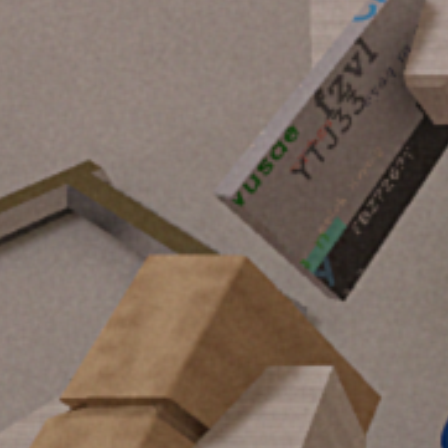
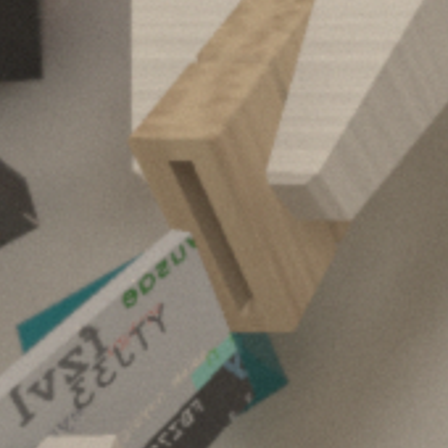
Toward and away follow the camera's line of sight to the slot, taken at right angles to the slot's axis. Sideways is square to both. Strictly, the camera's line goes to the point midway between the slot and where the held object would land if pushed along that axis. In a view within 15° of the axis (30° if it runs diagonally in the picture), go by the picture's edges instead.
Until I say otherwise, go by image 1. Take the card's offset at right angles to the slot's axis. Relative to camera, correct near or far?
Near
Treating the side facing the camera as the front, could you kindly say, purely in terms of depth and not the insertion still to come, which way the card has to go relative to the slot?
Toward the front
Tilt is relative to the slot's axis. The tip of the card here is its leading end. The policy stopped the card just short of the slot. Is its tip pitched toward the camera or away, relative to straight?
Its tip is pitched away from the camera.
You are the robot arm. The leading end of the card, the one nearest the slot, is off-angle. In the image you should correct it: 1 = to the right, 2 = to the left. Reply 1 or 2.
1
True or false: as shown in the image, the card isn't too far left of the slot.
False
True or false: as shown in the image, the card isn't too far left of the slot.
False
